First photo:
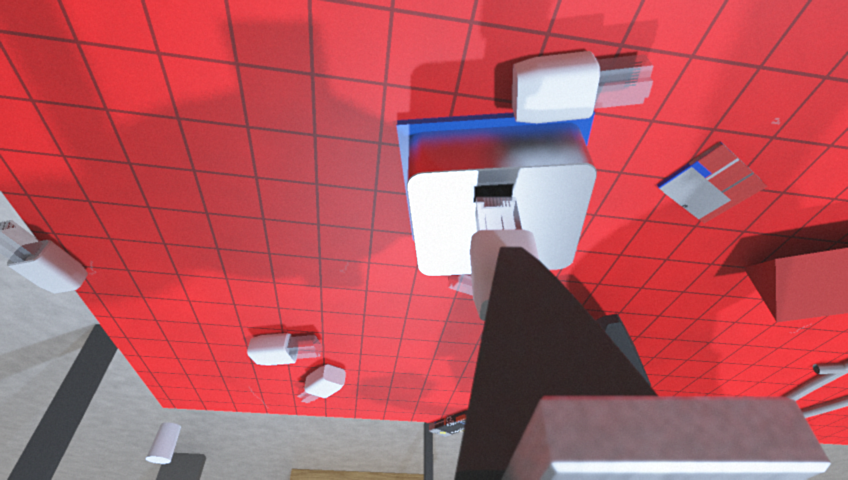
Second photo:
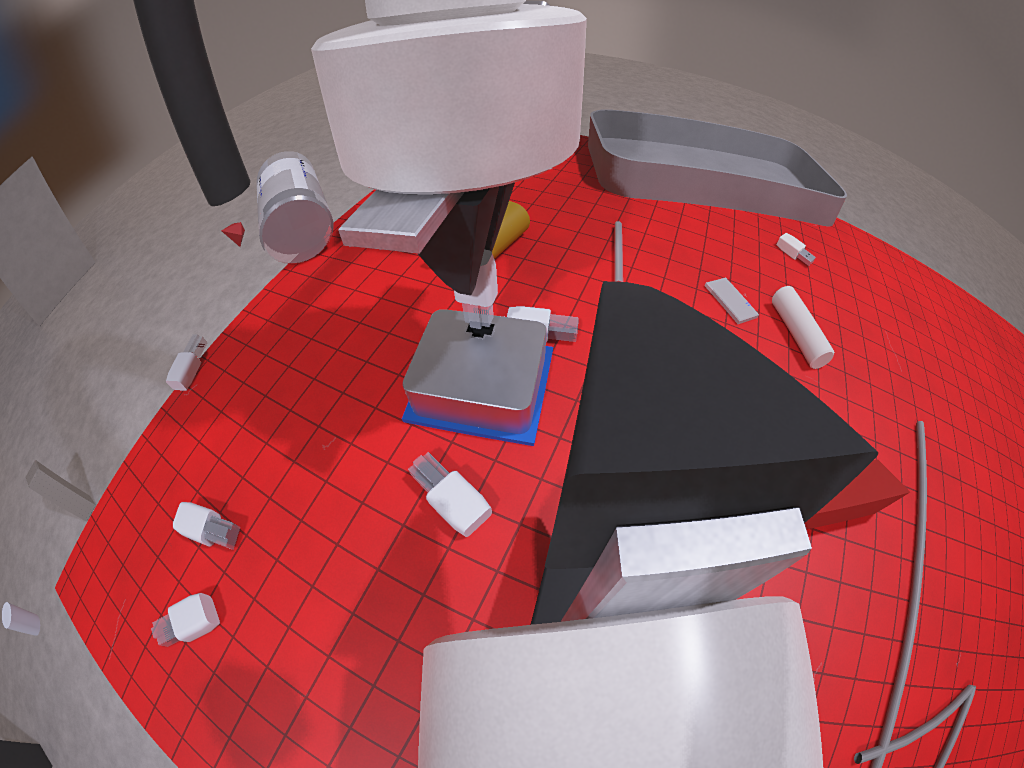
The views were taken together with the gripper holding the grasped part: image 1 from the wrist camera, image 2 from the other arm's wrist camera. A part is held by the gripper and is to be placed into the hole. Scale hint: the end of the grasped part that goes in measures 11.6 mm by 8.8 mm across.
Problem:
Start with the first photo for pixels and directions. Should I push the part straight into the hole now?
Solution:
Not yet. Twist the part 4.4° anticlockwise, as seen from its back end. Then slide it straight in.

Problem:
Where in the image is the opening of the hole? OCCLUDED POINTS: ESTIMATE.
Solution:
(493, 193)

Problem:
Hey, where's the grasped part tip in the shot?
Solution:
(494, 205)

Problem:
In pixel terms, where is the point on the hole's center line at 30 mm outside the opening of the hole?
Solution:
(505, 270)

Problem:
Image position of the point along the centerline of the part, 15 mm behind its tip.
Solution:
(500, 243)

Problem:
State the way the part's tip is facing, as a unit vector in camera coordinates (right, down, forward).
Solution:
[0.00, -0.74, 0.67]

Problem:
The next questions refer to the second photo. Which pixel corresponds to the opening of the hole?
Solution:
(480, 328)

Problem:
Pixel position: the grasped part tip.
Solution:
(479, 319)

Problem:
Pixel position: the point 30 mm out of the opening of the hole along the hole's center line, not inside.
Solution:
(474, 279)

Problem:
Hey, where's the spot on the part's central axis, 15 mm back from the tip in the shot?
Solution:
(476, 296)

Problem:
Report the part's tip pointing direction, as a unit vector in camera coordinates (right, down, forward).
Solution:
[0.02, 0.57, 0.82]

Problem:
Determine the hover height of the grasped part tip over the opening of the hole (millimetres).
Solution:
5.4 mm

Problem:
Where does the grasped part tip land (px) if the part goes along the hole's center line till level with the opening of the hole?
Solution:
(480, 327)

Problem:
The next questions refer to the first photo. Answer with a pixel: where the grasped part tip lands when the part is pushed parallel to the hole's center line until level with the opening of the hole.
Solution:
(492, 193)
